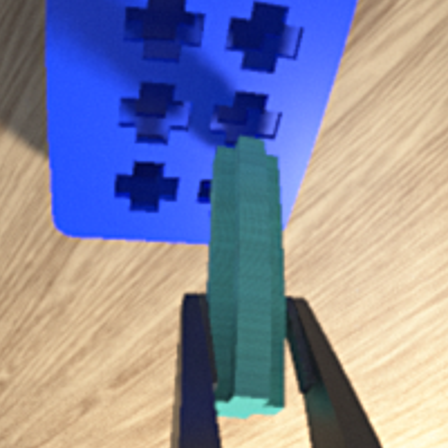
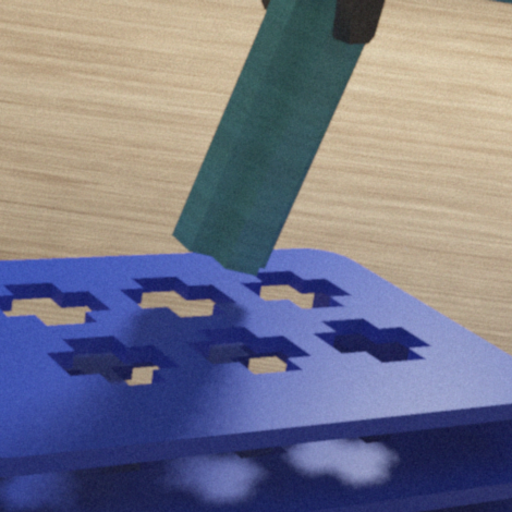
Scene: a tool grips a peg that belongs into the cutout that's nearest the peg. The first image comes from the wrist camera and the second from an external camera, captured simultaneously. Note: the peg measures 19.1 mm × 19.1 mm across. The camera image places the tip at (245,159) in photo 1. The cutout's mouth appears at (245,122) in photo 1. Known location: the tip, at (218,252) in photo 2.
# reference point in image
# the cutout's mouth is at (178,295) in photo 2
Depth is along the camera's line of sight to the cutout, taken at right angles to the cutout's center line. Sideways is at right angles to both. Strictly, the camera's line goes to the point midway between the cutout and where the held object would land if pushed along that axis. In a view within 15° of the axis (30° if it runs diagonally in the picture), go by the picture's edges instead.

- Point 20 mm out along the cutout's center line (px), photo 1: (258,158)
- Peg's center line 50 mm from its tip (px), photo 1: (244,307)
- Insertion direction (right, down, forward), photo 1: [0.00, -0.73, 0.68]
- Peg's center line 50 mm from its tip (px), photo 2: (319,19)
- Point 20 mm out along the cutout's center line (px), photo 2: (191,201)
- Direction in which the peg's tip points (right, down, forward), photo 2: [-0.39, 0.85, 0.35]
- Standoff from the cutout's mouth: 9 mm
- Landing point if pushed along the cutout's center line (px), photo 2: (212,294)
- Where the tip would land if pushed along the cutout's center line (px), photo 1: (240,143)

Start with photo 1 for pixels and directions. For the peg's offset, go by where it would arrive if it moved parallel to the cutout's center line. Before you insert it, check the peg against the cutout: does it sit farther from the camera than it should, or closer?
Farther

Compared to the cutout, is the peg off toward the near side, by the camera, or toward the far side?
Toward the far side, 7 mm.

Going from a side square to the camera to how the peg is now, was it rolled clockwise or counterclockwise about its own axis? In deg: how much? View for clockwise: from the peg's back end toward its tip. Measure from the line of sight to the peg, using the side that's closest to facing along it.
Clockwise, 14°

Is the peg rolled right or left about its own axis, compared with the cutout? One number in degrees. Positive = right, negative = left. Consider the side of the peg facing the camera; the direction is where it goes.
0

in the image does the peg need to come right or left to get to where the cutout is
right

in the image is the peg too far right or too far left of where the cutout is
too far left

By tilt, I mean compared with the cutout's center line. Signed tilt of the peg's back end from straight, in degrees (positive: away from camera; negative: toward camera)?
+10°

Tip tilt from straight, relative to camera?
10° toward the camera.

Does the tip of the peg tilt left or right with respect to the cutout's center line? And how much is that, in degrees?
Right, 11°

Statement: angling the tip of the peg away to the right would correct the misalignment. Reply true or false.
false

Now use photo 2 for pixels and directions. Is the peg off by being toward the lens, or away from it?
Away from the lens, 4 mm.

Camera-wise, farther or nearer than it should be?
Farther
